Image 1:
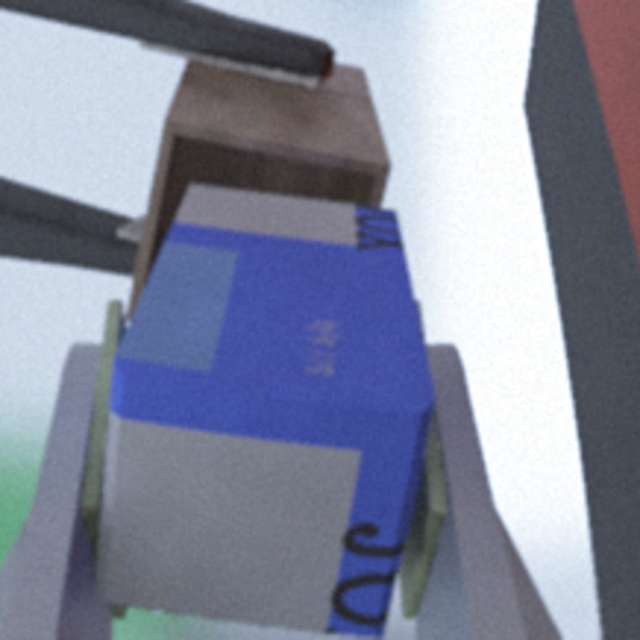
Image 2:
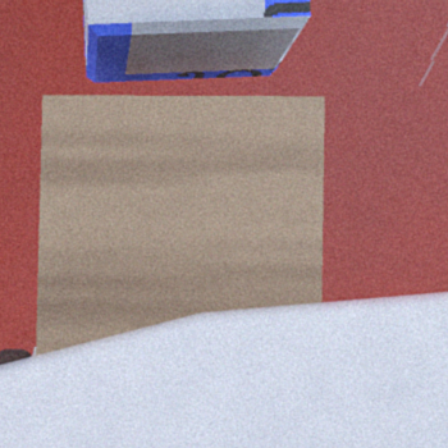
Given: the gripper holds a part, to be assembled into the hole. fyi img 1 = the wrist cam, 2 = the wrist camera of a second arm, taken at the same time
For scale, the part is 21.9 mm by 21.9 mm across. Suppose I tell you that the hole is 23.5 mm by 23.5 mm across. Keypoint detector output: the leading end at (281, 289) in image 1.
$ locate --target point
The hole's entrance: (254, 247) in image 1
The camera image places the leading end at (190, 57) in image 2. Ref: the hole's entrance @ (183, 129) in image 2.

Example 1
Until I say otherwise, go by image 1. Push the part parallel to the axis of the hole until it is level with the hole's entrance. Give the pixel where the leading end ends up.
(281, 257)

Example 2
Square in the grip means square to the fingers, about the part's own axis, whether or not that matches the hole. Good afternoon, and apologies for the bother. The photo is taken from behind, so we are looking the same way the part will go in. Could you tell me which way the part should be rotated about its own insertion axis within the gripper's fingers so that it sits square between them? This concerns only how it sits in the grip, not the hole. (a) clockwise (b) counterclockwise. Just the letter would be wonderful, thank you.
b

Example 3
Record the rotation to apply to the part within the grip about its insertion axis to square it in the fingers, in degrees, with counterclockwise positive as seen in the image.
+7°

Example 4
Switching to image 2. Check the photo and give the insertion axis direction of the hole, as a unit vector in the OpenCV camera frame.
[-0.02, 1.00, -0.05]

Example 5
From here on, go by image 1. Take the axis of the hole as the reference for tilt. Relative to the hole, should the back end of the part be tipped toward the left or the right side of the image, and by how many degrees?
Toward the right side, 2 degrees

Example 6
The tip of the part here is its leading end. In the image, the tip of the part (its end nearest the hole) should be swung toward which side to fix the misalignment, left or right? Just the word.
left

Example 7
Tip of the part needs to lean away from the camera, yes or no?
No

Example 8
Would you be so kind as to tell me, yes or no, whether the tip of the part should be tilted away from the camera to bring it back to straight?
No

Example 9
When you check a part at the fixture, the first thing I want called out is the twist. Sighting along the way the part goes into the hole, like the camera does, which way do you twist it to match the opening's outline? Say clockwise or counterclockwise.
clockwise

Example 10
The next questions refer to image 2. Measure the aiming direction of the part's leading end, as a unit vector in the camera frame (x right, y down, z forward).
[0.04, 1.00, -0.01]

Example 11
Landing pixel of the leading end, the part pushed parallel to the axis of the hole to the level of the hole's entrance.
(188, 137)

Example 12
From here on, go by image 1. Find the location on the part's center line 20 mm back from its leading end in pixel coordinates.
(272, 368)

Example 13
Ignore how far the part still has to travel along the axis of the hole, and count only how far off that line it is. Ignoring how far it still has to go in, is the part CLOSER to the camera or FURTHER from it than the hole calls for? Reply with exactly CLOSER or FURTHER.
FURTHER

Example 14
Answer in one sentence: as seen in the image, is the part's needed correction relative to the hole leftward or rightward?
Its needed correction is leftward.

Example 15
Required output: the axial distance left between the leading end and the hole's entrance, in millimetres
8.6

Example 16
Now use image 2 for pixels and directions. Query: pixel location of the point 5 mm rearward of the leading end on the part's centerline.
(188, 10)

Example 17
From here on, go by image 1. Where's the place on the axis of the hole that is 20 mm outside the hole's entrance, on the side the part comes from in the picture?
(249, 328)
